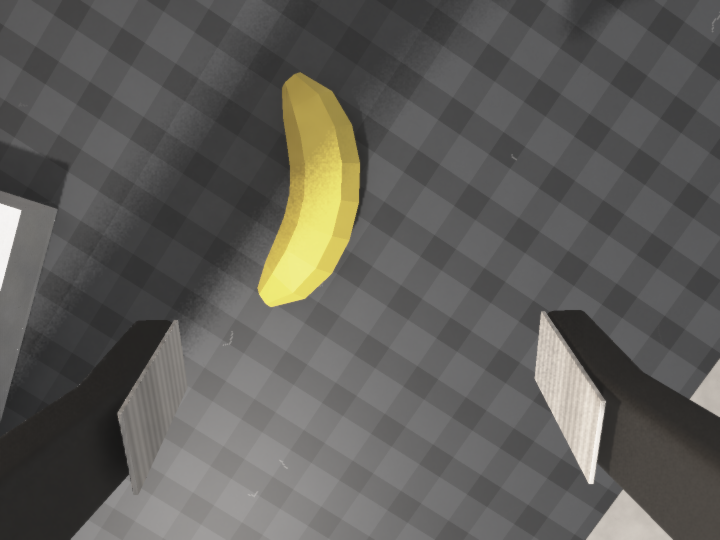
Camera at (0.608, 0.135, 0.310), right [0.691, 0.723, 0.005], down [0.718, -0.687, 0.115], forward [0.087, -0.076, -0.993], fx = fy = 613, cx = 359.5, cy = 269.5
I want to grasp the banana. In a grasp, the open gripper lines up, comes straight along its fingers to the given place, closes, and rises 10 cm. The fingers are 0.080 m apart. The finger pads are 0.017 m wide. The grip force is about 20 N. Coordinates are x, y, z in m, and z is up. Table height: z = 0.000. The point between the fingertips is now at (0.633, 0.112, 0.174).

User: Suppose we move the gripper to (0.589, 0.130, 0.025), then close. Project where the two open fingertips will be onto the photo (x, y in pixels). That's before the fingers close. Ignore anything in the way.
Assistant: (232, 178) and (406, 173)

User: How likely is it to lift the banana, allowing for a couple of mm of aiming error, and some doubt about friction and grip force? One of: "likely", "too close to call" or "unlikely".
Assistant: too close to call

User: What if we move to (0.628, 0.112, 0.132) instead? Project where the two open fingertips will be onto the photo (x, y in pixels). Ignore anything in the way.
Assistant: (211, 305) and (483, 298)

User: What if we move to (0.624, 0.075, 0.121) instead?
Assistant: (127, 369) and (381, 363)
